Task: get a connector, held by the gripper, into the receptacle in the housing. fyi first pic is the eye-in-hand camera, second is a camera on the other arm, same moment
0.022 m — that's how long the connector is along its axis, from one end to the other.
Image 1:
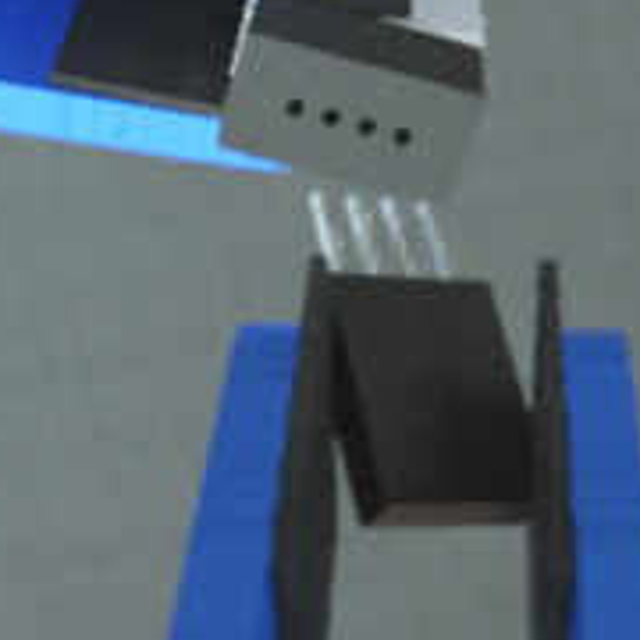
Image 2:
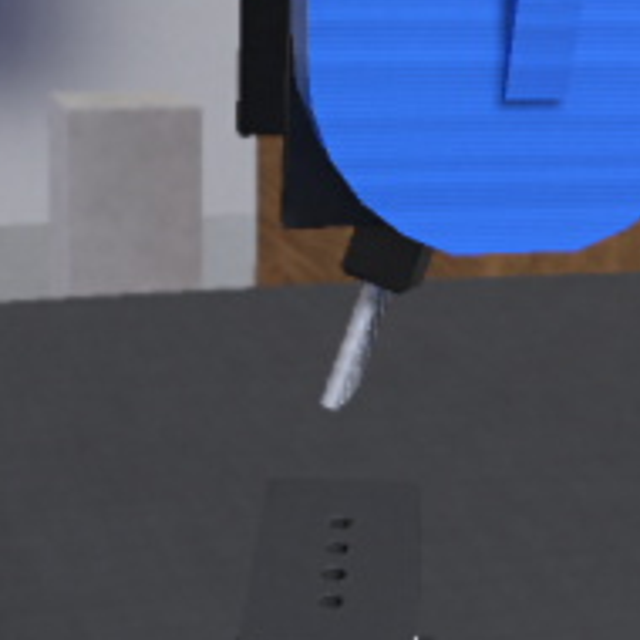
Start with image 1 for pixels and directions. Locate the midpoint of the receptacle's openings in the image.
(349, 122)
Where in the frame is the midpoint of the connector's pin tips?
(372, 200)
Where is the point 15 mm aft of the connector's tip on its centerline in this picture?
(429, 406)
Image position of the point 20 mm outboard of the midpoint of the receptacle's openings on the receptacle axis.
(333, 287)
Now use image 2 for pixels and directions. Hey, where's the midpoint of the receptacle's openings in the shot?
(335, 559)
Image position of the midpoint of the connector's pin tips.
(338, 398)
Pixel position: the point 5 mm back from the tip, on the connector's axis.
(370, 311)
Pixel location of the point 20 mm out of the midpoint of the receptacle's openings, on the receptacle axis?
(332, 226)
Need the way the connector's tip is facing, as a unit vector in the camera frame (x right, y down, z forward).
[-0.34, 0.92, 0.19]
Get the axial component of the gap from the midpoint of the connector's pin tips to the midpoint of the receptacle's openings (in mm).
9
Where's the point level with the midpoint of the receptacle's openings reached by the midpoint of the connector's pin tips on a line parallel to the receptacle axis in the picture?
(339, 539)
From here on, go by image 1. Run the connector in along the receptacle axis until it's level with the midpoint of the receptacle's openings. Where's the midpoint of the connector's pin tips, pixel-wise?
(377, 131)
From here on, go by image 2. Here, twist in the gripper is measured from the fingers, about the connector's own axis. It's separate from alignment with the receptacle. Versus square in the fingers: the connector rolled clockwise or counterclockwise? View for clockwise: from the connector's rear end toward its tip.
Clockwise
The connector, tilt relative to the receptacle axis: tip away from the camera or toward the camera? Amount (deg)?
20 degrees toward
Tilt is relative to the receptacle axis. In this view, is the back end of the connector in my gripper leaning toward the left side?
No
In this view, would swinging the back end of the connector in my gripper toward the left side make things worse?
No
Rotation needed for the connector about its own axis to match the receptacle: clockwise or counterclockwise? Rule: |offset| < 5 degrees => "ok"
Counterclockwise
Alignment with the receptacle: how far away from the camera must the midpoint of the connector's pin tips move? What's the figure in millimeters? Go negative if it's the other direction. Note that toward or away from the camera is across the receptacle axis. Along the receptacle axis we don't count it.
-2
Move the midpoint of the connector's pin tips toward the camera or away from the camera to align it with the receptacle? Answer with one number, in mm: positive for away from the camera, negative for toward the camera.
-2
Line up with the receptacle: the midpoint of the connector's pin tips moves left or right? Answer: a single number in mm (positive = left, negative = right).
0
